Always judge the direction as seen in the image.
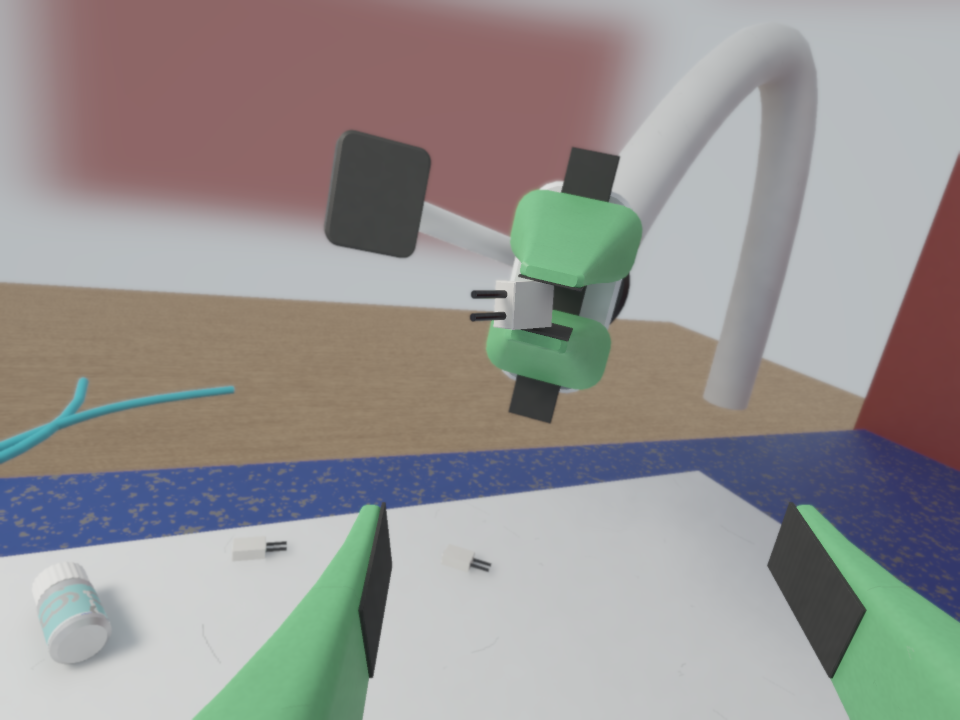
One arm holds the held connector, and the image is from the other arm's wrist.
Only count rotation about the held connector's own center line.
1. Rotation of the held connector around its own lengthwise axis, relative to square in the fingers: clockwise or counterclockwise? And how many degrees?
counterclockwise, 9°
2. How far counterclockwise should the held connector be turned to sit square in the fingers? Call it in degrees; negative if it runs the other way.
-9
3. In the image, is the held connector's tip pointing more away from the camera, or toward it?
toward
